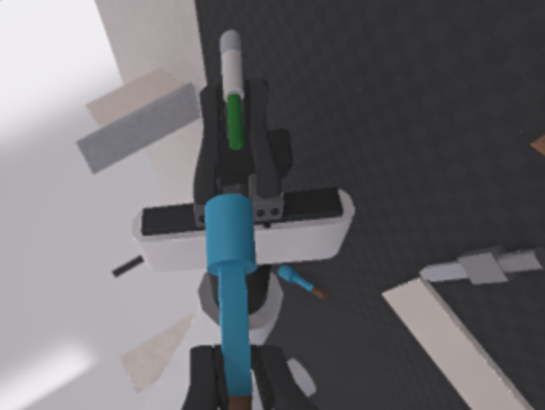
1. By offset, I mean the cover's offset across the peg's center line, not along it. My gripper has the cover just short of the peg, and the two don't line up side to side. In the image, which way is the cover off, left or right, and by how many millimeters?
Left, 4.3 mm
